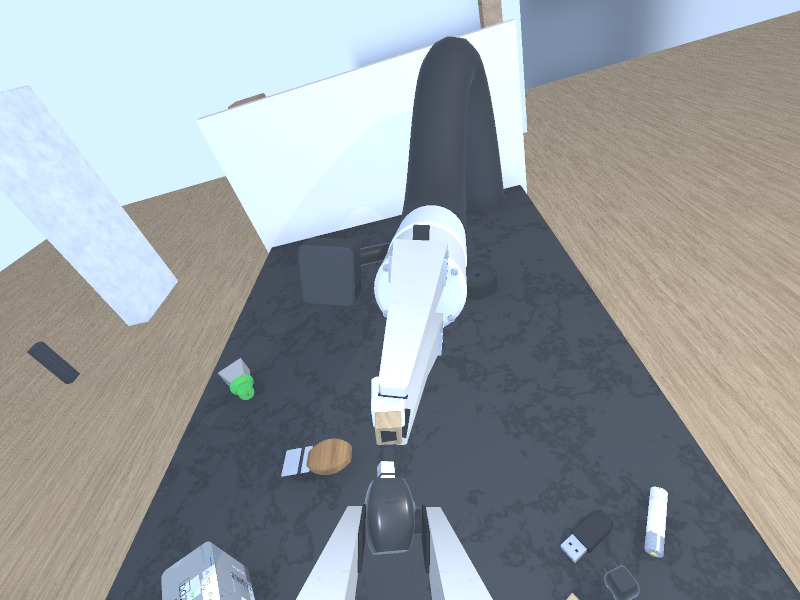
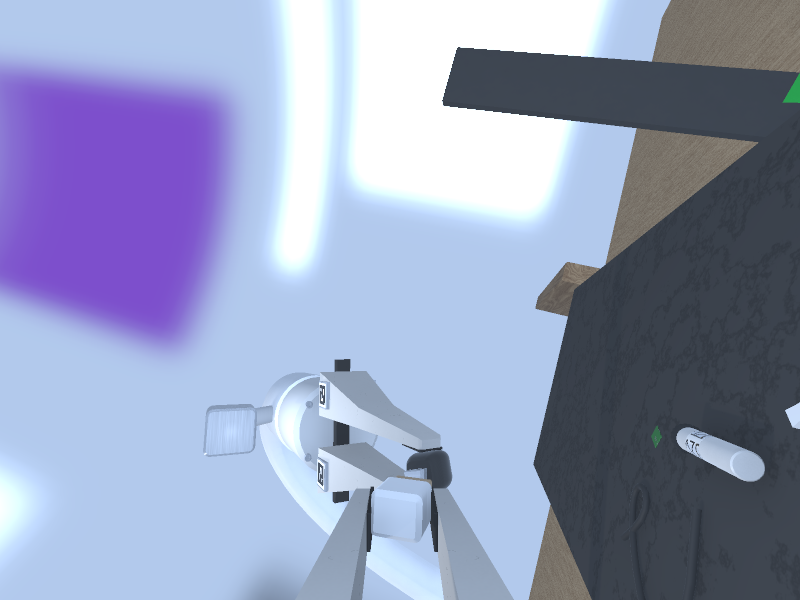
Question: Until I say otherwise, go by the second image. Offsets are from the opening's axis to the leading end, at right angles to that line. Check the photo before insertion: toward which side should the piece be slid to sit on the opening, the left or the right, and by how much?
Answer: The right, 3.2 mm
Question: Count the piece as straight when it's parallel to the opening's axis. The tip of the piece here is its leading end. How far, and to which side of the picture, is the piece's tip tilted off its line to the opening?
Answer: 13° to the left
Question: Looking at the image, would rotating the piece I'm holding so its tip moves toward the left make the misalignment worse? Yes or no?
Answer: Yes
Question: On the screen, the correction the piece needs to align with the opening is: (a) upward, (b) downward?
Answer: (b) downward
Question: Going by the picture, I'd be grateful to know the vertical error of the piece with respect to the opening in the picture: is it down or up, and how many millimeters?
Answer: Up, 1.5 mm
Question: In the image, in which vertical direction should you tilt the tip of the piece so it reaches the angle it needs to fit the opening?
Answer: Down
